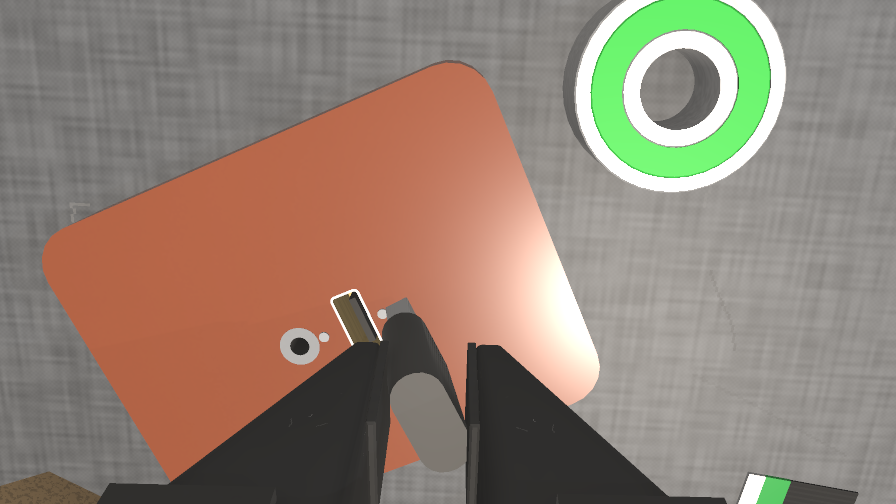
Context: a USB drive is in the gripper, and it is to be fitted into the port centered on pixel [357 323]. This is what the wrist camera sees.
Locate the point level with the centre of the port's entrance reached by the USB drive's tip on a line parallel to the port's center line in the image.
[410, 322]
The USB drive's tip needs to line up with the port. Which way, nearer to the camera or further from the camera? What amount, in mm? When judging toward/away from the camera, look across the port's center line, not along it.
2.7 mm further
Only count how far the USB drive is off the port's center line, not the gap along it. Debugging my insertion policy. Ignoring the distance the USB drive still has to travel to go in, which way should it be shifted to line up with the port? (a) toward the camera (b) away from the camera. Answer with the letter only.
b
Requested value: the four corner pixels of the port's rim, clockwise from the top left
[331, 300], [355, 290], [382, 346], [359, 355]
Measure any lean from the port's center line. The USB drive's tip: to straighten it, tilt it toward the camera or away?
Toward, by 4°.
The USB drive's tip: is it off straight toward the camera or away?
Away, by 4°.
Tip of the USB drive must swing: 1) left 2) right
2
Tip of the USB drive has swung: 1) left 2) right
1
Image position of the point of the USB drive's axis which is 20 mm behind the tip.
[419, 372]
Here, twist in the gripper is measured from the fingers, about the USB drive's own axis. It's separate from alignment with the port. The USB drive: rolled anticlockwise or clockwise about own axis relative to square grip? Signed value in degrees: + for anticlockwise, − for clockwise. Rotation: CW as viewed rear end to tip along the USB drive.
27
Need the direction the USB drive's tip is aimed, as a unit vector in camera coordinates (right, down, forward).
[-0.13, -0.25, 0.96]
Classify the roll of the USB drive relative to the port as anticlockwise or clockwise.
anticlockwise
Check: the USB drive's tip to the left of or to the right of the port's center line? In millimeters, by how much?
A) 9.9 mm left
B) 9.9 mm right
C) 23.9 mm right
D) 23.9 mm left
B
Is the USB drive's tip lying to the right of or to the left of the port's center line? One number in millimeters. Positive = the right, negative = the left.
9.9
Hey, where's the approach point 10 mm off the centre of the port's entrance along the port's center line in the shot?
[350, 344]
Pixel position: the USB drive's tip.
[409, 328]
